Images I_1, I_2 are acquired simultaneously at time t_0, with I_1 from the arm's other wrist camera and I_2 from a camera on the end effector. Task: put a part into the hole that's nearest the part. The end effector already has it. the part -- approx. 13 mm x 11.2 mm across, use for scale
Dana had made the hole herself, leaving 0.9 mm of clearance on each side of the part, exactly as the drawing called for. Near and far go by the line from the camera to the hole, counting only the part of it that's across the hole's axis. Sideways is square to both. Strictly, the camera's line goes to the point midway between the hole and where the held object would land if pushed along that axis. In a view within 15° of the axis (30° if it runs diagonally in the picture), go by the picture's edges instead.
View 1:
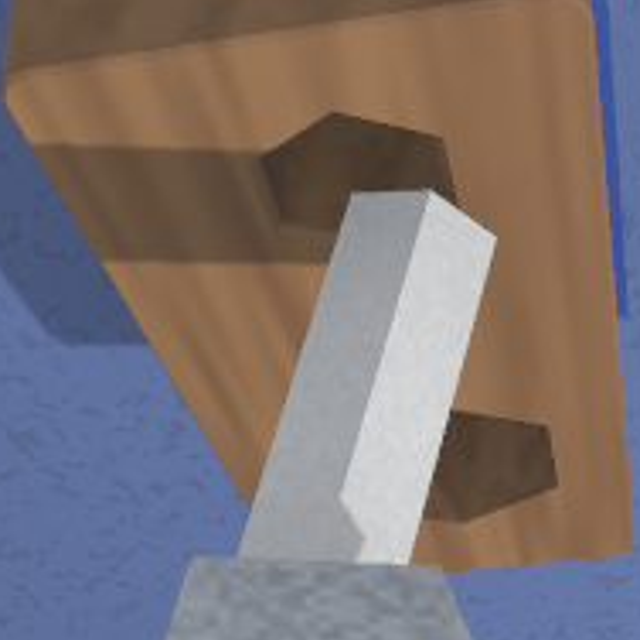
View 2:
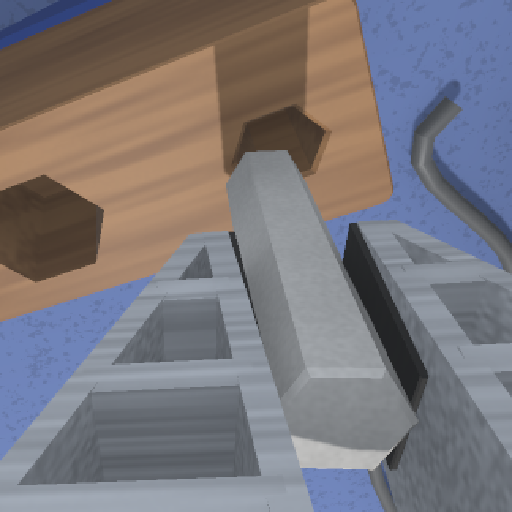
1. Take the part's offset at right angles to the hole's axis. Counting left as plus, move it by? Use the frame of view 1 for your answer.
4.8 mm
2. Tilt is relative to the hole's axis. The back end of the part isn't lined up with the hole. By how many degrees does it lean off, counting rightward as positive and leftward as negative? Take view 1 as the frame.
-16°
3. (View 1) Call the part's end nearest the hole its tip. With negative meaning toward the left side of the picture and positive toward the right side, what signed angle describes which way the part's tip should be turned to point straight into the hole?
-16°
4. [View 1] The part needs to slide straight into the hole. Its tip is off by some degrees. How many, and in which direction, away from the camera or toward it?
3 degrees, toward the camera.
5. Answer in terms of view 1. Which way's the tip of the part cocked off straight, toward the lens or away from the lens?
Toward
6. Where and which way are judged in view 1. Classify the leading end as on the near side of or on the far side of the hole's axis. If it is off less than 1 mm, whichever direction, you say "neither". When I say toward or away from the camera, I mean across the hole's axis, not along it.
Far side
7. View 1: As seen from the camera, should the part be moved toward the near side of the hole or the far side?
near
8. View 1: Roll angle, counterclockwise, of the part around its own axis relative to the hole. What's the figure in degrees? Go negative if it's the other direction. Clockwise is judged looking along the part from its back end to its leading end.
-18
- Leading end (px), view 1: (420, 233)
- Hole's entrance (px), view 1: (355, 188)
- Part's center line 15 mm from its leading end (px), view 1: (370, 403)
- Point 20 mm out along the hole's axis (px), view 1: (358, 421)
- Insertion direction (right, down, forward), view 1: [-0.03, -0.92, 0.40]
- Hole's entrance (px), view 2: (280, 148)
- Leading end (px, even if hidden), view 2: (264, 181)
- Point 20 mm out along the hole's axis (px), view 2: (310, 225)
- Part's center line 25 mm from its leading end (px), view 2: (285, 247)
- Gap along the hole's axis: 1.7 mm
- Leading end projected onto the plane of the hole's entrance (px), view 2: (263, 176)
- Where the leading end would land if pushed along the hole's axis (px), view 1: (419, 215)
